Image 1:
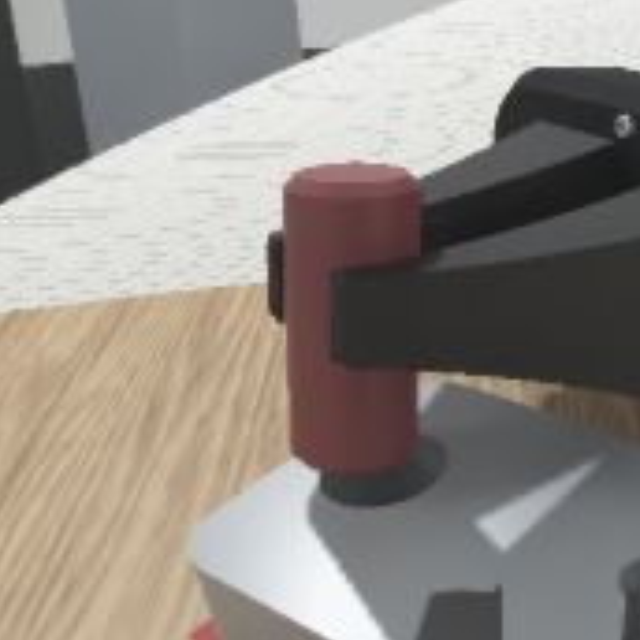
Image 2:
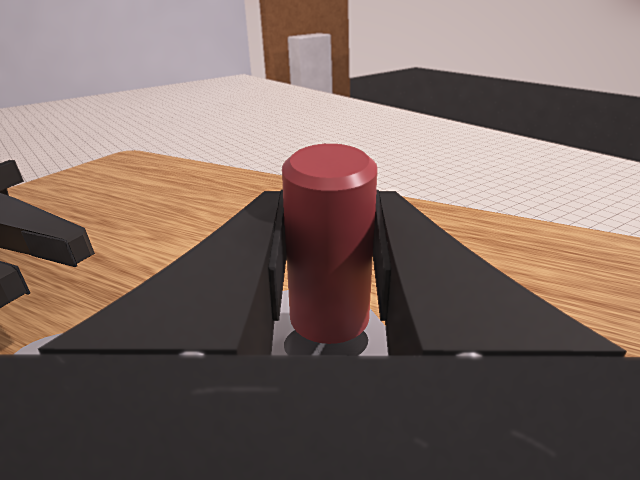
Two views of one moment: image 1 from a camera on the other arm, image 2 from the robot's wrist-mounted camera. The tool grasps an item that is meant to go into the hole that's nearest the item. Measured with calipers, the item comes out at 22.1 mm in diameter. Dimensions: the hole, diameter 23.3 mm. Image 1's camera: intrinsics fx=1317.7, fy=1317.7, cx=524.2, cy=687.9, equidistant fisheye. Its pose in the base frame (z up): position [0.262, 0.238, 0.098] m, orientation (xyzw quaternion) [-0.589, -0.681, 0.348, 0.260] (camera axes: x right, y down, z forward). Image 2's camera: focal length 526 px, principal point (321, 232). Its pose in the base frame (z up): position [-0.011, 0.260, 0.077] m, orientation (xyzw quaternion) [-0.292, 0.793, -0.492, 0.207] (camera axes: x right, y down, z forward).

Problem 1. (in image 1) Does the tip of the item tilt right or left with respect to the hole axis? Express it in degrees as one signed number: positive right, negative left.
-12

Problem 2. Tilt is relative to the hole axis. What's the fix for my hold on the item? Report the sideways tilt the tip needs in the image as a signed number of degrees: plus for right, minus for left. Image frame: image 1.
12°

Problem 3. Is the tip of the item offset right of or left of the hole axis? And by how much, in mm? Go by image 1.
left, 4.4 mm

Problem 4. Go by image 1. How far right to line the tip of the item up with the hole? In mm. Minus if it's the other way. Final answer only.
4.4

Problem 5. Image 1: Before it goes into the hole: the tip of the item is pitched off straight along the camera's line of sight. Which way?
Toward the lens

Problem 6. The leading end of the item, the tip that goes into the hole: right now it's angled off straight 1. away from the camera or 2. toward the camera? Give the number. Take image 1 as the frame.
2

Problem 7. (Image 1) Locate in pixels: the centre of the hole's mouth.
(383, 468)

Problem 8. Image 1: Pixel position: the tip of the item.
(353, 455)

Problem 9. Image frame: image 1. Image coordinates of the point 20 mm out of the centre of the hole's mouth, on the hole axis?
(360, 369)

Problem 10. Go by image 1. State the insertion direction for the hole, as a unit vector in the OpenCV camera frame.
[0.13, 0.72, 0.68]

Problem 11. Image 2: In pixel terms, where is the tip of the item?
(329, 320)

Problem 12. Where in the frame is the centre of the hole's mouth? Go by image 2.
(325, 341)

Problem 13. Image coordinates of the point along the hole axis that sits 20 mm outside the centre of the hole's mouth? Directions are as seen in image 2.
(320, 274)

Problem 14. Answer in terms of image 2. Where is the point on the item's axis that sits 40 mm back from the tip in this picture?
(329, 195)

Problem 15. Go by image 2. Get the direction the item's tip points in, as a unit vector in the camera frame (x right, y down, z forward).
[0.01, 0.83, 0.55]

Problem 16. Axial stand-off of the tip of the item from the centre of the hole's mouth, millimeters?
4.1 mm

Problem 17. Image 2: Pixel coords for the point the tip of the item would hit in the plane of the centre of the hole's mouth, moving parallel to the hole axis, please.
(330, 333)

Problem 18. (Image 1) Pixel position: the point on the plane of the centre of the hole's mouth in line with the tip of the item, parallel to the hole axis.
(358, 474)
